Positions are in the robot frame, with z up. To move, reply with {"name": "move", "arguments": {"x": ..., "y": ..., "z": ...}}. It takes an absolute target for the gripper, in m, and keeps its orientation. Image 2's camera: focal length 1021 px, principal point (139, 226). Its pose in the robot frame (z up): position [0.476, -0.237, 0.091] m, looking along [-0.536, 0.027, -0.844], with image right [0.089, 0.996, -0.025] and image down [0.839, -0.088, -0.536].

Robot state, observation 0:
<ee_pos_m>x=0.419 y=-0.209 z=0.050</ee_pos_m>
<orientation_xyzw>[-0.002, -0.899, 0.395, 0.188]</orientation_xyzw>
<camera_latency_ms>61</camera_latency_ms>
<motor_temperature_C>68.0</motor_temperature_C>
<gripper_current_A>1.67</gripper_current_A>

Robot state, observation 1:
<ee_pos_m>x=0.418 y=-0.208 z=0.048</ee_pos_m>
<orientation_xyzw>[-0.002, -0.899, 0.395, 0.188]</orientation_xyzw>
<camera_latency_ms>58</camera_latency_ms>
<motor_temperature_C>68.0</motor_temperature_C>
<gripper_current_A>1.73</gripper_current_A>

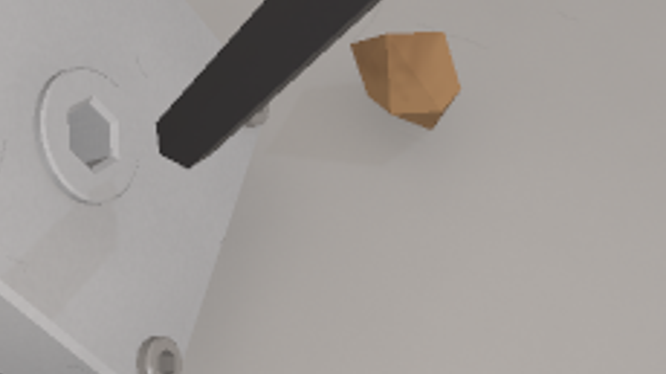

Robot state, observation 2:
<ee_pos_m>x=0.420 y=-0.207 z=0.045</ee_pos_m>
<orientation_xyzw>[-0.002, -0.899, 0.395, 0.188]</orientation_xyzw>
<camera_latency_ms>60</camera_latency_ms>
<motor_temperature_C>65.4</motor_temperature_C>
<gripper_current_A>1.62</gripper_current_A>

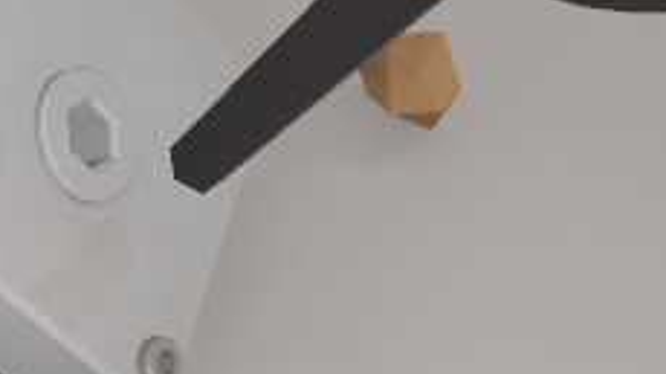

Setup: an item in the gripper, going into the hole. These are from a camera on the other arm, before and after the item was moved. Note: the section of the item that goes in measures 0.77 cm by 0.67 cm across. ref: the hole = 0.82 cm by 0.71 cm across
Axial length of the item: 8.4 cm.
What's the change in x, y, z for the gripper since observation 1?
x=0.002 y=0.001 z=-0.003
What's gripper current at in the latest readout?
1.62 A
